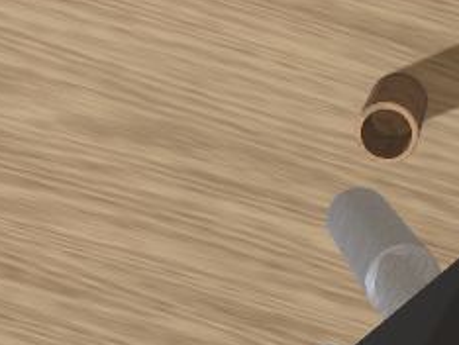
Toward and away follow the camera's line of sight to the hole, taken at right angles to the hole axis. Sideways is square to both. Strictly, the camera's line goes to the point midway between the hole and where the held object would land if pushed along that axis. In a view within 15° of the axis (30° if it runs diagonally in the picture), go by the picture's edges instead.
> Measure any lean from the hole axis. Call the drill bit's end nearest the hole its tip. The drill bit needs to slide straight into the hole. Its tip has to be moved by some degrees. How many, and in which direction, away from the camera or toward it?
10 degrees, toward the camera.

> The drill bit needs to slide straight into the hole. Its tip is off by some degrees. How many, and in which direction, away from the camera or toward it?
10 degrees, away from the camera.

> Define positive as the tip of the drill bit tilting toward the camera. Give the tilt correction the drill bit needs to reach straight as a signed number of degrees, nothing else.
10

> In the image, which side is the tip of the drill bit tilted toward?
Left

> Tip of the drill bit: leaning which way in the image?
Left

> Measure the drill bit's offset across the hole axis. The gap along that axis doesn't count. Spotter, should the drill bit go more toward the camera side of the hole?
No

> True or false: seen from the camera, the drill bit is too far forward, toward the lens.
True
